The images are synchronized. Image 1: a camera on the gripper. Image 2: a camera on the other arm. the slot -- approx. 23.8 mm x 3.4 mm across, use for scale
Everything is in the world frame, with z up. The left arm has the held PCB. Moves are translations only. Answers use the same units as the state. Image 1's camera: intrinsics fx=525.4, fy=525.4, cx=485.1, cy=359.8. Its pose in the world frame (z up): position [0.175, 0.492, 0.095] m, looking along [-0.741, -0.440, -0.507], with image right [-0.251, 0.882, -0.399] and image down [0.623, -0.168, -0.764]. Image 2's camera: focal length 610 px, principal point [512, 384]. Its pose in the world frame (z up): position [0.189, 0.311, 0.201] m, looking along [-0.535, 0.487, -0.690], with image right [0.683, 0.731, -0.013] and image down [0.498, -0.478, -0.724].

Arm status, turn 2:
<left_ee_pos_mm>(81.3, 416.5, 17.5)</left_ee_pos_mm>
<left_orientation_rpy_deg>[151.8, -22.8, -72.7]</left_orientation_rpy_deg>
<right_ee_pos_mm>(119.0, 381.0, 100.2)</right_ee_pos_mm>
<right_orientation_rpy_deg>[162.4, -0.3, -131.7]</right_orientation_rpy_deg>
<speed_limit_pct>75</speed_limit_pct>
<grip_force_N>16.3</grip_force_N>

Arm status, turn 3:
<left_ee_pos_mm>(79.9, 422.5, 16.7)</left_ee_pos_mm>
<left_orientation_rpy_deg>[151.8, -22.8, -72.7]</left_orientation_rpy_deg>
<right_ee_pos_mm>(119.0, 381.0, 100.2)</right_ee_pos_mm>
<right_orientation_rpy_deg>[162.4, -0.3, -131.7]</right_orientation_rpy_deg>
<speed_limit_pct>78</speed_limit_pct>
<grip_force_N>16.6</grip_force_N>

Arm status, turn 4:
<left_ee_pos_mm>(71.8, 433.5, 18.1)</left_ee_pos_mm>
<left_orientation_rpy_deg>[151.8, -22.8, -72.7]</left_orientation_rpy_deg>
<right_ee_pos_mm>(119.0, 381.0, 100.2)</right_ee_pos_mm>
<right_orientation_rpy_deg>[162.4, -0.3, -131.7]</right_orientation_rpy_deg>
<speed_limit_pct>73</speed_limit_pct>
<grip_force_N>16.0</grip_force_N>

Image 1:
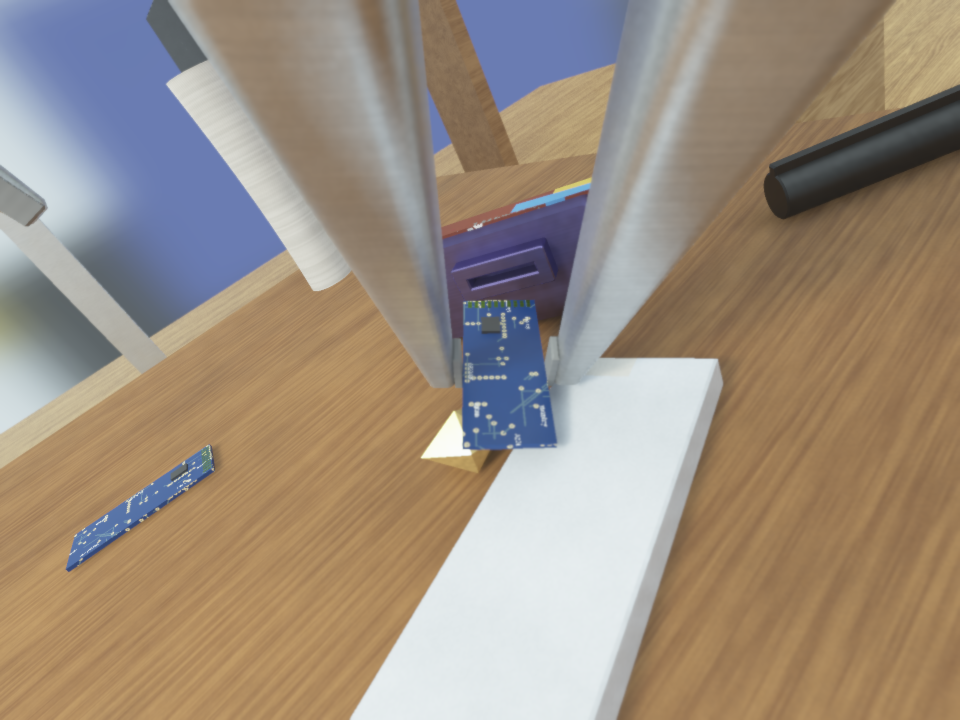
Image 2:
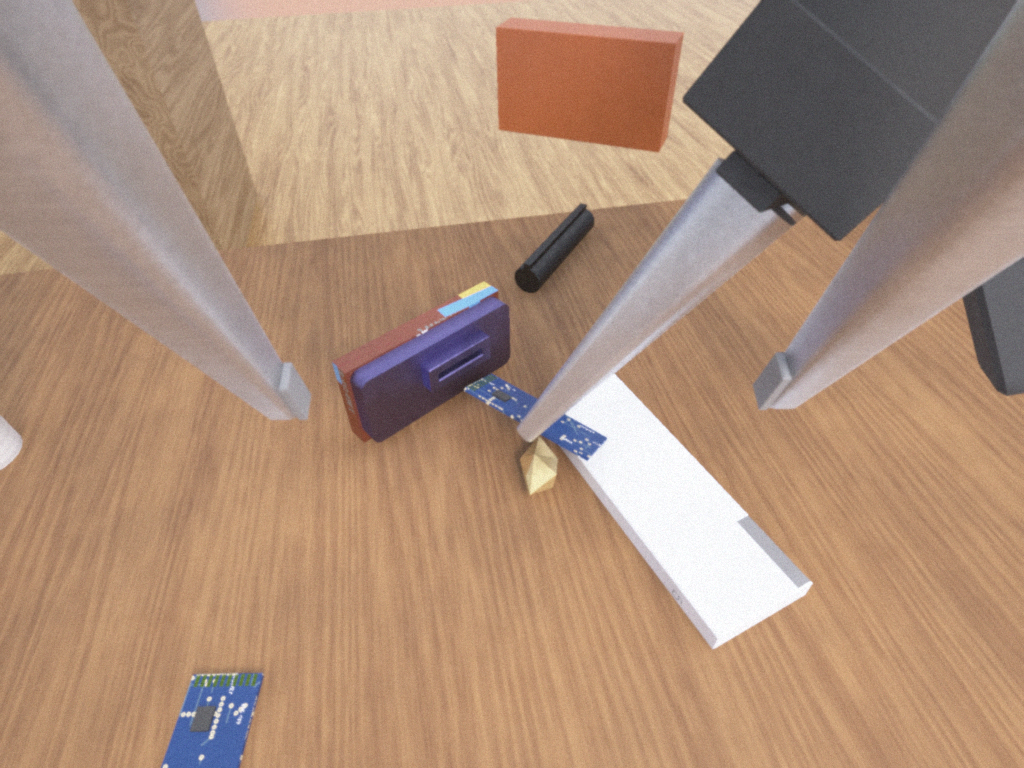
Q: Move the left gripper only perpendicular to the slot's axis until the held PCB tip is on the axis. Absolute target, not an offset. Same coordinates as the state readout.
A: (71.8, 433.3, 21.6)
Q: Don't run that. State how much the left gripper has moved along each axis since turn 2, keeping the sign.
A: (-9.5, 17.0, 0.6)
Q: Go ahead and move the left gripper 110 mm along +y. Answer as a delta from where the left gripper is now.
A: (0.0, 110.0, 0.0)
